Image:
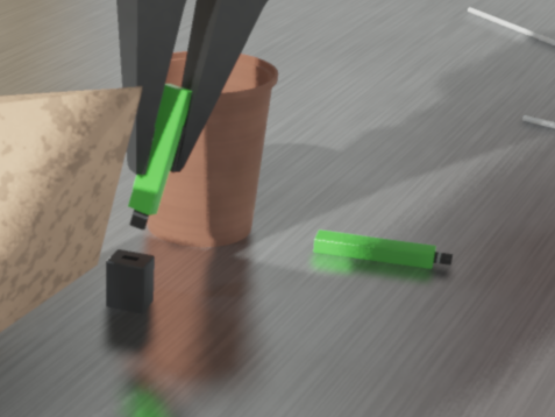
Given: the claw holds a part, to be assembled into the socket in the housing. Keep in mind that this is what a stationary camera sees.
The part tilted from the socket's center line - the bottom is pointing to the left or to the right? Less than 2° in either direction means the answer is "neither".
left
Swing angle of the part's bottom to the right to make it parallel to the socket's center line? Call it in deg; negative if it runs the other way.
15
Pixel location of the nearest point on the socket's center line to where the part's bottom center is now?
[130, 227]
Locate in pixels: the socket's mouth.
[130, 258]
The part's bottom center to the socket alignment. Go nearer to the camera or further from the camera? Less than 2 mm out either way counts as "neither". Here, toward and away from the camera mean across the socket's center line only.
neither
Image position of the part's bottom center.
[137, 227]
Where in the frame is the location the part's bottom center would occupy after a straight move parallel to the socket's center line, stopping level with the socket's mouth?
[136, 258]
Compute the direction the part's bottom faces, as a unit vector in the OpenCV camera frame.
[-0.25, 0.92, 0.30]
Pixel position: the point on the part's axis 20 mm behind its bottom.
[155, 163]
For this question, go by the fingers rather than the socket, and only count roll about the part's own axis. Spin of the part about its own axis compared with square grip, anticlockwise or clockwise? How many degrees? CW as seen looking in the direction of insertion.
Can't tell exactly from this view: somewhere between 23° anticlockwise and 58° anticlockwise. A closer look or another angle would help.
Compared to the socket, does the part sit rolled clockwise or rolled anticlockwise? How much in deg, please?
Can't tell exactly from this view: somewhere between 20° clockwise and 14° anticlockwise. I'd look again from closer, or from another side.
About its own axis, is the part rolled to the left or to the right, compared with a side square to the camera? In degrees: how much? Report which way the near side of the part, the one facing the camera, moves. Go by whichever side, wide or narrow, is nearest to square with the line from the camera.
Can't tell exactly from this view: somewhere between 38° left and 4° left. A closer look or another angle would help.
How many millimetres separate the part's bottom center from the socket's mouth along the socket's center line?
10 mm
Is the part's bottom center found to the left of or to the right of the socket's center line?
right
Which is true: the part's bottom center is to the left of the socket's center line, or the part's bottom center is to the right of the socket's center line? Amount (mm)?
2 mm right
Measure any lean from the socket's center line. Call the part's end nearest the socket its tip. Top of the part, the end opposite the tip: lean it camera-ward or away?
Camera-ward
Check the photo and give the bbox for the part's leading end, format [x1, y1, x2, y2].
[128, 224, 145, 230]
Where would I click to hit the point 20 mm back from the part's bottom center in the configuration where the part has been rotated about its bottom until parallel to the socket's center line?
[138, 164]
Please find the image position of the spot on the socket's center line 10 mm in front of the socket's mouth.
[130, 227]
